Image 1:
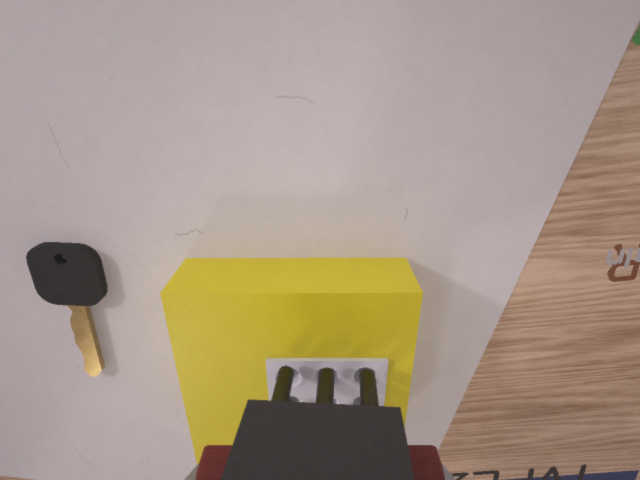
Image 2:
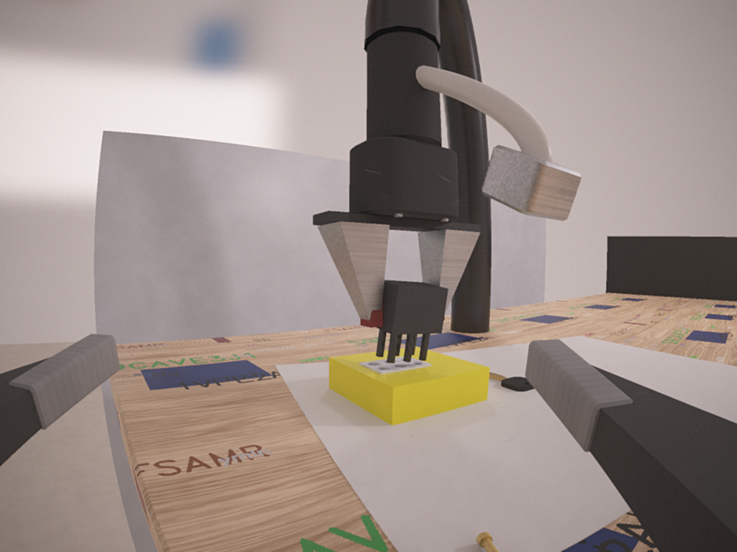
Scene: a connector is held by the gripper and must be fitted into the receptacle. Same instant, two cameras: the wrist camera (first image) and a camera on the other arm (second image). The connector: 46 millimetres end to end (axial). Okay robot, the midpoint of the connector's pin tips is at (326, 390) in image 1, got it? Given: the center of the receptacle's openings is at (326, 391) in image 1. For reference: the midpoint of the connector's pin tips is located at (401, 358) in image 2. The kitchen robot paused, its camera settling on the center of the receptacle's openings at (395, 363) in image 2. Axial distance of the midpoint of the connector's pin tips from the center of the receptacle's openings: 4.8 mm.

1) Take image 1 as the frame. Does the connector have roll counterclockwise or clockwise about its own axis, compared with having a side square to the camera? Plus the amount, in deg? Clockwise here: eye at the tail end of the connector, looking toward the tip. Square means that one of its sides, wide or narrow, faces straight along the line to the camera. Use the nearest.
counterclockwise, 3 degrees

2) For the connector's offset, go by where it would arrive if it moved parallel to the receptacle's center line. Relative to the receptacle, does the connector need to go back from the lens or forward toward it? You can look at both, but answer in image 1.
Back from the lens, 5.7 mm.

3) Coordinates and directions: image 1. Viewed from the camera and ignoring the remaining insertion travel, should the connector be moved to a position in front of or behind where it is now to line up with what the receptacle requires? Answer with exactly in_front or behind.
behind

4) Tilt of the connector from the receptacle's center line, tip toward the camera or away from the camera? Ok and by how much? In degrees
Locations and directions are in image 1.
away, 6 degrees

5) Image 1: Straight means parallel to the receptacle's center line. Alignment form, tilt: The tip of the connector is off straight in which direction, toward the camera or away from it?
The tip is off straight by 6° away from the camera.

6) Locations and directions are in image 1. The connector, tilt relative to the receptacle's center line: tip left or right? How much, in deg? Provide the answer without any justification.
right, 4 degrees

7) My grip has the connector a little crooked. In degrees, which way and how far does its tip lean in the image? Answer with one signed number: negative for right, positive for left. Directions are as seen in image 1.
-4°
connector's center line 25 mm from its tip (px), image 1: (321, 465)
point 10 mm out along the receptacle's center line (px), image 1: (327, 418)
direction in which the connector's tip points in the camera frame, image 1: [0.07, -0.32, 0.94]
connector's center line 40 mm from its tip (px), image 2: (410, 293)
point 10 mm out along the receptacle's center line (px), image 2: (395, 348)
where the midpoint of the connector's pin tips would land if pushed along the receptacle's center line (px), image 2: (400, 365)
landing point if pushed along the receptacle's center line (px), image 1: (326, 378)

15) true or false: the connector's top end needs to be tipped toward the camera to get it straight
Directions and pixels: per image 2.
false
